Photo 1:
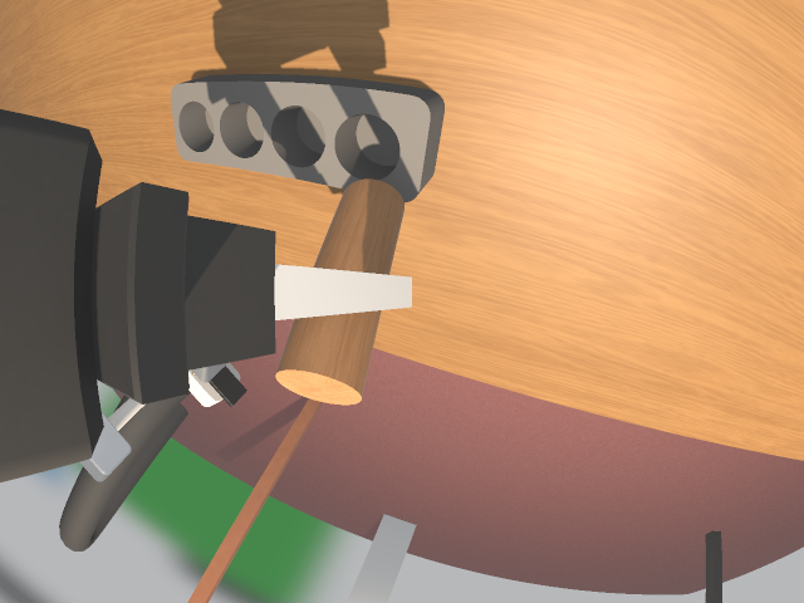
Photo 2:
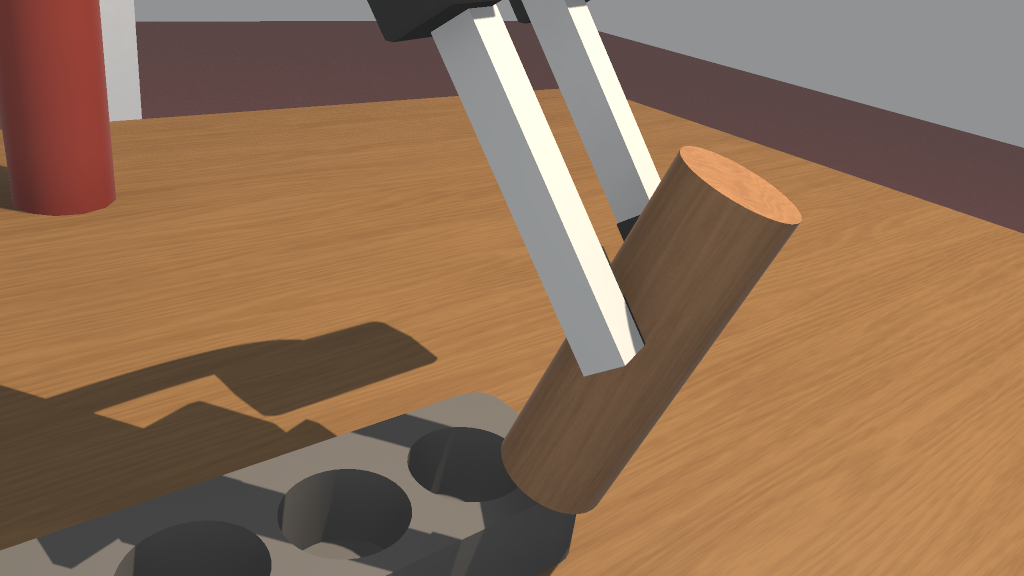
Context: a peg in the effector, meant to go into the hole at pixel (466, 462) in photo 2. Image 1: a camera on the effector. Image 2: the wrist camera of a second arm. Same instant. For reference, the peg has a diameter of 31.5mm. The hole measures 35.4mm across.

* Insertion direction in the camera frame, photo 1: [0.32, -0.60, 0.73]
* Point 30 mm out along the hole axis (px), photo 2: (477, 376)
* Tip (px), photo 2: (552, 468)
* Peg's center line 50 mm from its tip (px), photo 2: (640, 334)
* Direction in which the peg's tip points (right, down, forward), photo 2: [-0.42, 0.78, 0.46]
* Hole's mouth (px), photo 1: (366, 148)

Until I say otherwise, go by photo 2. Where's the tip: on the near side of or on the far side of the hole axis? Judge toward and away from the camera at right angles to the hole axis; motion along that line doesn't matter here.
Near side

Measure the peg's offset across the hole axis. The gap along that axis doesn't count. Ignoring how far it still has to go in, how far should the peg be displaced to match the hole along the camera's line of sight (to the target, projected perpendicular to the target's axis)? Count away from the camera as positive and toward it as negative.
+10.4 mm
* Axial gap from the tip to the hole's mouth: 10.1 mm

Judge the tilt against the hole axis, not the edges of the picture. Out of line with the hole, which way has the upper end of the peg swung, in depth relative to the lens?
Toward the lens

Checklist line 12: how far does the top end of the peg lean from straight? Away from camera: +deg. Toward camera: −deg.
-3.4°
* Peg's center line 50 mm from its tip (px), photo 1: (348, 284)
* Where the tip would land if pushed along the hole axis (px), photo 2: (547, 497)
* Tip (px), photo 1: (373, 204)
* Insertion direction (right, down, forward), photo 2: [-0.12, 0.90, 0.42]
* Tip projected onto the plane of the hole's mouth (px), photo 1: (380, 196)

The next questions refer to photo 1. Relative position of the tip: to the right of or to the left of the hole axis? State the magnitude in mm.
Right, 7.2 mm
